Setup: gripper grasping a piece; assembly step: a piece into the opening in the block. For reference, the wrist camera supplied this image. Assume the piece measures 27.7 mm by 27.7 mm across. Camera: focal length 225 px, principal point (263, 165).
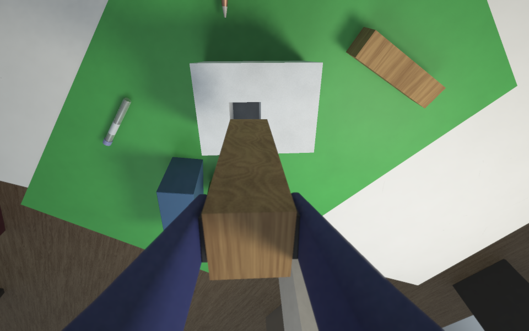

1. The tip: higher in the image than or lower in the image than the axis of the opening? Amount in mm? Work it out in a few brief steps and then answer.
Tip at (249, 137), opening at (245, 118)
Gap along the axis ≈ 41.7 mm
Pushed straight in, it lands at (248, 122)
Its miss has a component of 4.5 px toward the bottom of the picture
Scale that way ≈ 1.06 px/mm
Offset = 4.5 / 1.06 = 4.2 mm
Answer: 4.2 mm lower
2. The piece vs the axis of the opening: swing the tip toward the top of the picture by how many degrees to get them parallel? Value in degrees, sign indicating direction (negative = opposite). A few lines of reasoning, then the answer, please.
Tip at (249, 137)
50 mm back along its center line: (249, 164)
If it were straight, that would be at (249, 165)
The difference has a component of 1.0 px toward the top of the picture
At about 1.57 px/mm, that's 1.0 / 1.57 = 0.6 mm
Its tail end leans asin(0.6 / 50) = 1° that way, so its tip points toward the bottom of the picture
Answer: 1
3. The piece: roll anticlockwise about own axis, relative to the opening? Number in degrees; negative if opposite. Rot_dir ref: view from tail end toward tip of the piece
-1
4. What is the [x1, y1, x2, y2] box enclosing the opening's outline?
[228, 101, 261, 133]
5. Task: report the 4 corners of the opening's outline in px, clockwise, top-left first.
(228, 102), (260, 101), (261, 132), (230, 133)
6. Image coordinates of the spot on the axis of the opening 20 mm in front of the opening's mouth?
(245, 123)
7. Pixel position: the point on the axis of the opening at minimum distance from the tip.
(244, 131)
